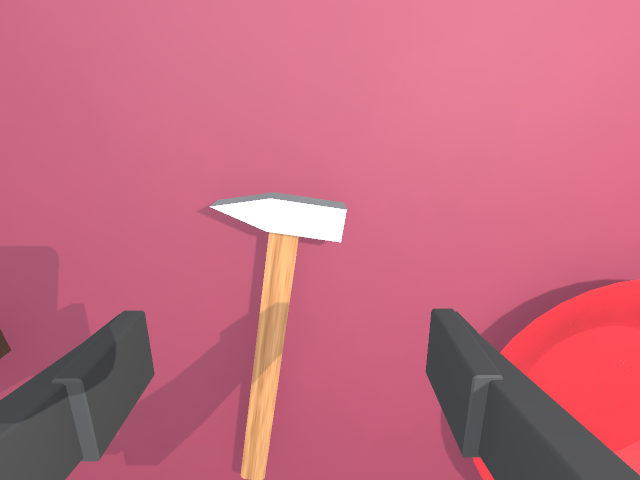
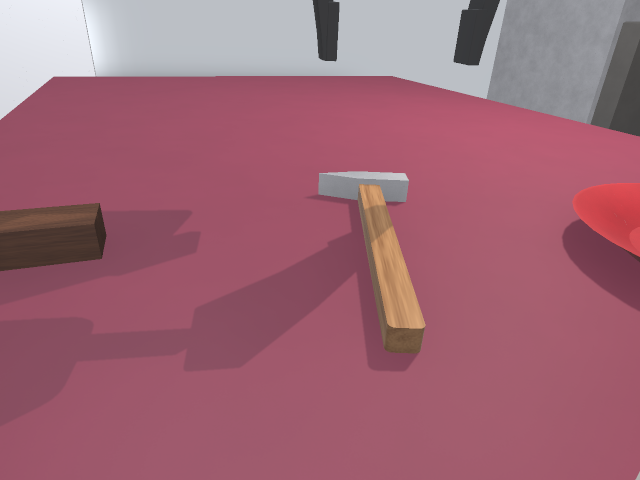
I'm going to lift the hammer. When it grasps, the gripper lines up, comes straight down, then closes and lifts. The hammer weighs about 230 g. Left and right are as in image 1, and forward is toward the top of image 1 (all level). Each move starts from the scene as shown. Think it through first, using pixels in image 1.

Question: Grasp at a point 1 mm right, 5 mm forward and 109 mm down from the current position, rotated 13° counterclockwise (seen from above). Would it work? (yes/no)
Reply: Open fingertips: [228, 256] and [380, 221]
Their height above the table: 7 mm
Way in: clear.
The fingers overlap it by 13 mm from their tips.
Width at the pads: 56 mm
Once gripped, the pads press on it about 10° from head-on.
Weight: about 230 g
Center of mass: [287, 238], 10 mm horizontally from the middle of where it's gripped
The pads can hold that.
Answer: yes

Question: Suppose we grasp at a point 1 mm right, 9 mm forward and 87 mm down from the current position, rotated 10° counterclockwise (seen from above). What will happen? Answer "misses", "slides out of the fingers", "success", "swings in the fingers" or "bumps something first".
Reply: Open fingertips: [217, 257] and [387, 228]
Their height above the table: 29 mm
Way in: clear.
Between the pads: nothing. They close 9 mm short of it.
Answer: misses

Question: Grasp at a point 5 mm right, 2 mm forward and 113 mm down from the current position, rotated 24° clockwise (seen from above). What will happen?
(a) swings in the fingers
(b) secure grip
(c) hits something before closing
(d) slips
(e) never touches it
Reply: Open fingertips: [237, 210] and [377, 268]
Their height above the table: 3 mm
Way in: a finger hits the hammer at [219, 211].
Answer: c

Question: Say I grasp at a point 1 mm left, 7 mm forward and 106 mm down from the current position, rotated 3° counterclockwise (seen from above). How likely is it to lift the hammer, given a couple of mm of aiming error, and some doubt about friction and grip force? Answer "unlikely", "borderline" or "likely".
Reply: Open fingertips: [220, 241] and [379, 232]
Their height above the table: 10 mm
Way in: clear.
The fingers overlap it by 10 mm from their tips.
Width at the pads: 51 mm
Once gripped, the pads press on it about 15° from head-on.
Weight: about 230 g
Center of mass: [287, 238], 9 mm horizontally from the middle of where it's gripped
The pads can hold that.
Answer: likely

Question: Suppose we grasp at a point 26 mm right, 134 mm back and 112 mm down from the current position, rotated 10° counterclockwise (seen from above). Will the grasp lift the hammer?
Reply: Open fingertips: [274, 424] and [404, 405]
Their height above the table: 4 mm
Way in: a finger hits the hammer at [271, 432].
Answer: No
